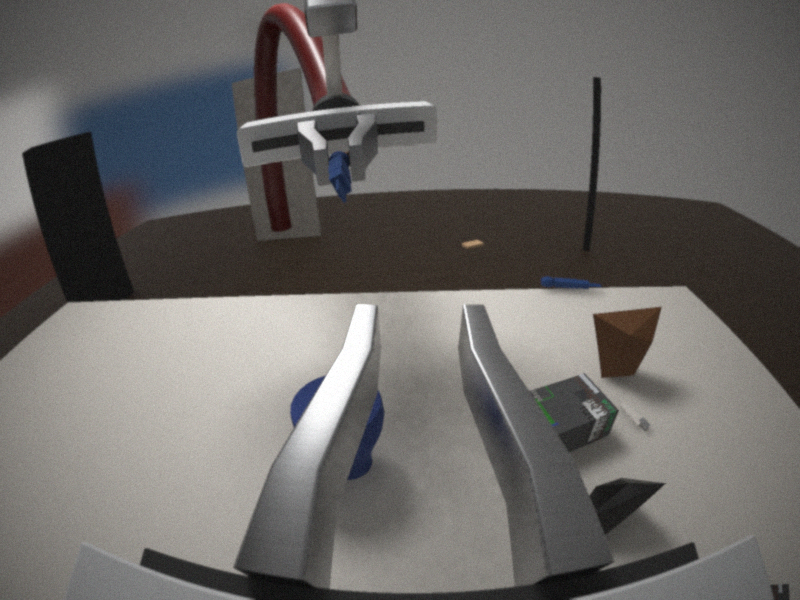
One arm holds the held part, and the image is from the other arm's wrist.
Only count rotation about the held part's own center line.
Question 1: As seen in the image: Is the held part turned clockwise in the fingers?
no

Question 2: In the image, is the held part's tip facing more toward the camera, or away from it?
toward
